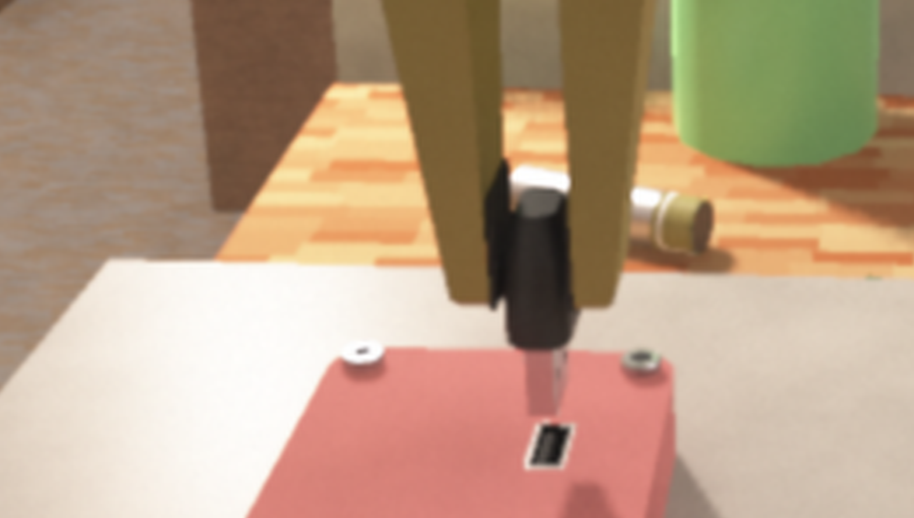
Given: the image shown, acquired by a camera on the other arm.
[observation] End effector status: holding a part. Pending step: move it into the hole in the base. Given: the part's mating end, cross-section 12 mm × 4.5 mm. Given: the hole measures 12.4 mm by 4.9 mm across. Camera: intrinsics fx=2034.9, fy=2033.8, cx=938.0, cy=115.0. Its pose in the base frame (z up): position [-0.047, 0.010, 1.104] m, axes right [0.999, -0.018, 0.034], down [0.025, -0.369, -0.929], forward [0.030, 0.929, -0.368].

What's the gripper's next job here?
It's lined up and straight, so guide it straight in.
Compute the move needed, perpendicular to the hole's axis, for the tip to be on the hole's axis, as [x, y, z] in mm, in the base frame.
[-0.1, 0.1, 0.0]
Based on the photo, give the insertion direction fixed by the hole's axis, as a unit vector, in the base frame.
[0.00, 0.00, -1.00]
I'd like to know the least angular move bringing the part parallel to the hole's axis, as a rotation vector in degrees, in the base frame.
[0, 1, 0]
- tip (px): (548, 397)
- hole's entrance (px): (550, 445)
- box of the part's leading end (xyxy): [526, 377, 570, 417]
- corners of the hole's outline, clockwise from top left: (540, 424), (572, 424), (560, 467), (526, 467)
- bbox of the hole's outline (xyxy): [526, 424, 572, 467]
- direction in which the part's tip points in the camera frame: [-0.02, 0.93, 0.37]
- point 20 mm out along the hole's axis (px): (545, 327)
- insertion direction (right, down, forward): [-0.03, 0.93, 0.37]
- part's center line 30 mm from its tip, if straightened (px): (541, 213)
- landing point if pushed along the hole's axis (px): (550, 446)
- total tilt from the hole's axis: 1°
